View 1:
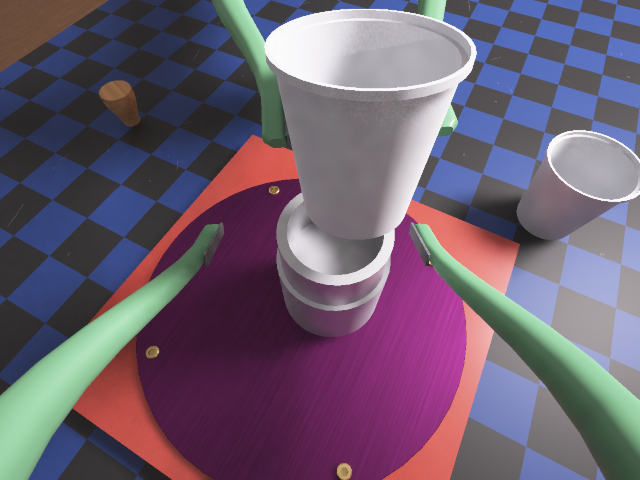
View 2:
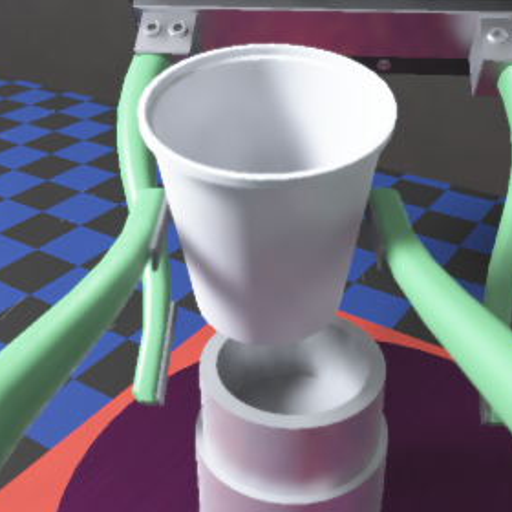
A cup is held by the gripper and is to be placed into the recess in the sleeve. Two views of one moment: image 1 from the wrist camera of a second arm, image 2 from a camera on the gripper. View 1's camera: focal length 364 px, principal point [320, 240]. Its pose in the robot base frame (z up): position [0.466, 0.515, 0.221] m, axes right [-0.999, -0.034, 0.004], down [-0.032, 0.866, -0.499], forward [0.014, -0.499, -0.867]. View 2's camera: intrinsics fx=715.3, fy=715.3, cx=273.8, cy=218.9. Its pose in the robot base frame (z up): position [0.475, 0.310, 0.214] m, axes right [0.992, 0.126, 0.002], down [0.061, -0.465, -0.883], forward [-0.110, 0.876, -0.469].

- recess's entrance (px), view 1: [335, 230]
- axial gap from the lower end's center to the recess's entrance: 19.3 mm
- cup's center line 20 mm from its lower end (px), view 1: [359, 150]
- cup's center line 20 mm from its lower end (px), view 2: [268, 222]
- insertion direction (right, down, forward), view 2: [0.00, 0.88, 0.47]
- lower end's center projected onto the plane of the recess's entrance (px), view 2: [269, 357]
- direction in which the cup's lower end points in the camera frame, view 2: [0.00, 0.77, 0.64]
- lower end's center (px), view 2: [269, 289]
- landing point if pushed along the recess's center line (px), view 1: [350, 232]
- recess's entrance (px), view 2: [292, 361]
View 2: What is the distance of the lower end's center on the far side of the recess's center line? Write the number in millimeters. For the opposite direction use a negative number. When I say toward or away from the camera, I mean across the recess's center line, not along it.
+1.4
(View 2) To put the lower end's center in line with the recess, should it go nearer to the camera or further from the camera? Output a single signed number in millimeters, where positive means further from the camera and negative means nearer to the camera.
-1.4
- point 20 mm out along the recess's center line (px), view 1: [337, 198]
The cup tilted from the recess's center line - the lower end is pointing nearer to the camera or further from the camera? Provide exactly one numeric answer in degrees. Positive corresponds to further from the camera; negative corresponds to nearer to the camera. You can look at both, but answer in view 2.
+12
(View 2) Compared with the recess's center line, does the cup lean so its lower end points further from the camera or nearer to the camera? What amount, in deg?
further, 12°
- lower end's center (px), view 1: [355, 202]
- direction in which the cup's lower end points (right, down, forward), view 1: [0.01, 0.67, 0.75]
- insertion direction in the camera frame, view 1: [0.00, 0.50, 0.87]
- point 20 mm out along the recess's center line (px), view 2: [293, 290]
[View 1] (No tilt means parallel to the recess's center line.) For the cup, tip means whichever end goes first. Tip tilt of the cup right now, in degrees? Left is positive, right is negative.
-2°
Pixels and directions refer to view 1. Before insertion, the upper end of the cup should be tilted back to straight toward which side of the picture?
Right
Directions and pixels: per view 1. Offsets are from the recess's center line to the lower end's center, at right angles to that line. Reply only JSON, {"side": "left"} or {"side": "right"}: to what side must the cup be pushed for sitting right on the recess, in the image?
{"side": "left"}
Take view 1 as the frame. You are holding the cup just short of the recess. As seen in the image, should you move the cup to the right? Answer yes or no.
No
